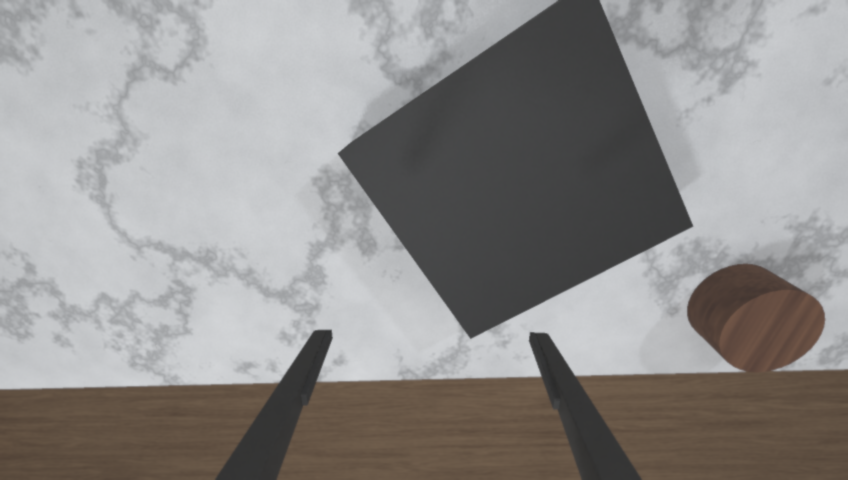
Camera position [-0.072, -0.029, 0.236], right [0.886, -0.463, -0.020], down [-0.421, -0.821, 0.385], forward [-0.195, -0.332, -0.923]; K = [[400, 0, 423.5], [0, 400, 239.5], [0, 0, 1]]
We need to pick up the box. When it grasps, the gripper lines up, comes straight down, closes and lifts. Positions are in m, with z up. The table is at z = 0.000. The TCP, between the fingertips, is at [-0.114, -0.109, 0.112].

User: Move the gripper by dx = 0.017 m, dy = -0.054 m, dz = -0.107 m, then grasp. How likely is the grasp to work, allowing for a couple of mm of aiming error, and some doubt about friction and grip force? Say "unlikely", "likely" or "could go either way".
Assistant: unlikely

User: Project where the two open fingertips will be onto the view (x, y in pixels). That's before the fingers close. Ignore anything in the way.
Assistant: [435, 287] and [547, 288]

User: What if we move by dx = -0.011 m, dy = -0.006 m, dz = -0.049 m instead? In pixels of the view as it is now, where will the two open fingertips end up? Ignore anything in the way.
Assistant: [343, 291] and [490, 293]

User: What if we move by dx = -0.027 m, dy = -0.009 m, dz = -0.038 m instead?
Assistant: [313, 321] and [465, 323]

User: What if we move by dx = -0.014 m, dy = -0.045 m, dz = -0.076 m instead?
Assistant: [382, 321] and [506, 323]

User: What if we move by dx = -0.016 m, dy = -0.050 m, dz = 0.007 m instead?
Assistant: [362, 450] and [543, 453]
